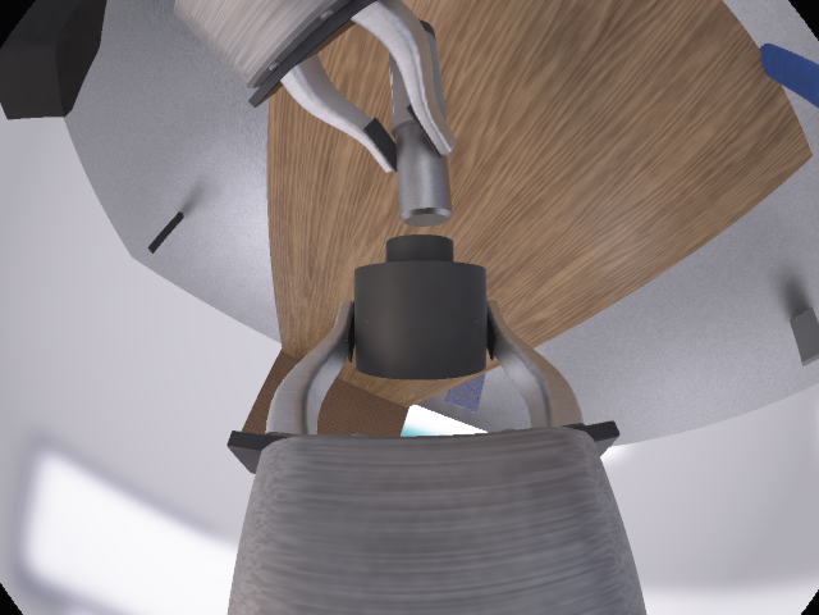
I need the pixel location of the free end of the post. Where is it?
[426, 220]

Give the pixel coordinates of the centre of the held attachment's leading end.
[419, 242]

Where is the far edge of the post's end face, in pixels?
[426, 226]

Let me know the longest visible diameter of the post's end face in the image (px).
45 px

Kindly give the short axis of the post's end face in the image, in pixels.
13 px

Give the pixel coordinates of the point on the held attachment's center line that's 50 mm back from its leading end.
[420, 360]

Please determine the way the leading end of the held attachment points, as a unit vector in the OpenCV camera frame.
[-0.01, -1.00, -0.02]

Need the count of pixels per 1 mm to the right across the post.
2.3

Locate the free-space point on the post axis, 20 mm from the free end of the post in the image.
[429, 265]

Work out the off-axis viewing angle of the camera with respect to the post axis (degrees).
74 degrees

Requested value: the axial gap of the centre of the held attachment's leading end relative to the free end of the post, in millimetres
10.5 mm

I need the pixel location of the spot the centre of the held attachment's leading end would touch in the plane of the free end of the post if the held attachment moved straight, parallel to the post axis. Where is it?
[418, 218]

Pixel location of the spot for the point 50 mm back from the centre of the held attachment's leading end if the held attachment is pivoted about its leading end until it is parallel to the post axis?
[426, 360]

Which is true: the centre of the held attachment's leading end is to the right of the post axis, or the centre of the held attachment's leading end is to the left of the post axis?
Left

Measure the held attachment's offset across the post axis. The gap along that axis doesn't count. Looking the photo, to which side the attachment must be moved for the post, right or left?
Right
